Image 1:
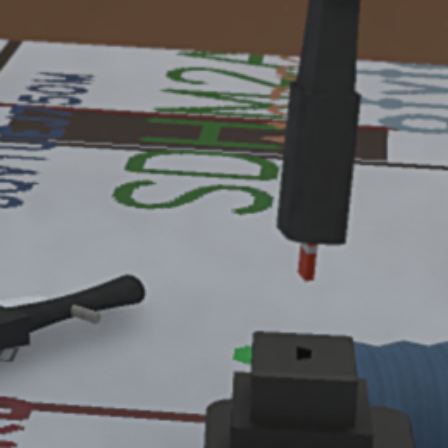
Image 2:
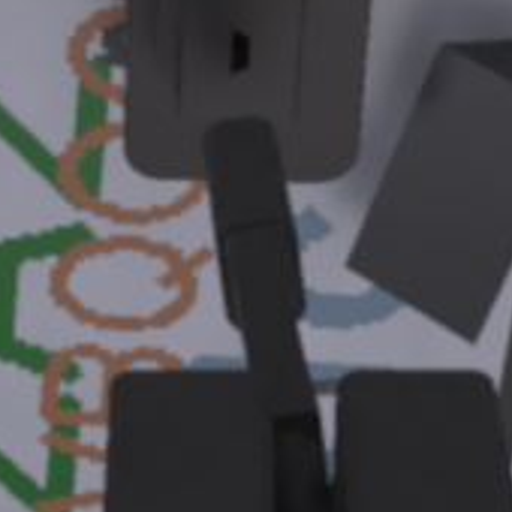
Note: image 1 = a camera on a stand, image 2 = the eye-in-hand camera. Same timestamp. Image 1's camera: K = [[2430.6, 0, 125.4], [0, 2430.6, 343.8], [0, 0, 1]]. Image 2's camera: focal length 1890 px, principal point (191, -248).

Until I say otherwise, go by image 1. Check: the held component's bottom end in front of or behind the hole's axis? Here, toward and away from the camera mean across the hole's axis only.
In front
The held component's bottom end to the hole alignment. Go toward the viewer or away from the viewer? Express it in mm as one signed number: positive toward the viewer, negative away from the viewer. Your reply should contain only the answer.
-3
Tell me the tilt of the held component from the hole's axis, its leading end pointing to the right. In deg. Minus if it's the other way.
-2
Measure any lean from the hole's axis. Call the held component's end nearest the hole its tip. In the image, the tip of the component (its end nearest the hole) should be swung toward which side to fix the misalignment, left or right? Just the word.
right
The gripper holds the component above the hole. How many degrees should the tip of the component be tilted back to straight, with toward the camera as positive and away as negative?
-4°
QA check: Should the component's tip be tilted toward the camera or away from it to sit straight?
The tip should be tilted 4° away from the camera.
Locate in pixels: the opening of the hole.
(304, 353)
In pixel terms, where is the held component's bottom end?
(306, 277)
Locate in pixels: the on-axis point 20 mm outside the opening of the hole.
(315, 184)
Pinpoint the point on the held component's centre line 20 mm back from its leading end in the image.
(324, 101)
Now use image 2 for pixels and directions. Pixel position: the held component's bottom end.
(238, 141)
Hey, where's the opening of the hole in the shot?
(240, 52)
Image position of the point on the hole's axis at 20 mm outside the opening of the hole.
(250, 175)
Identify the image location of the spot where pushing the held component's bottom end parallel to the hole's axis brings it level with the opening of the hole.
(234, 81)
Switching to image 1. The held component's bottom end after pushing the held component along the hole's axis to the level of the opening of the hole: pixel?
(300, 361)
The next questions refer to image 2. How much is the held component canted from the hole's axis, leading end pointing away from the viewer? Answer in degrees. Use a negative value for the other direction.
+4
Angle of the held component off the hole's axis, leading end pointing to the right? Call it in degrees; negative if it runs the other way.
-3
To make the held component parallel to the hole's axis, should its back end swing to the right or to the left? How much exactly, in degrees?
3° left
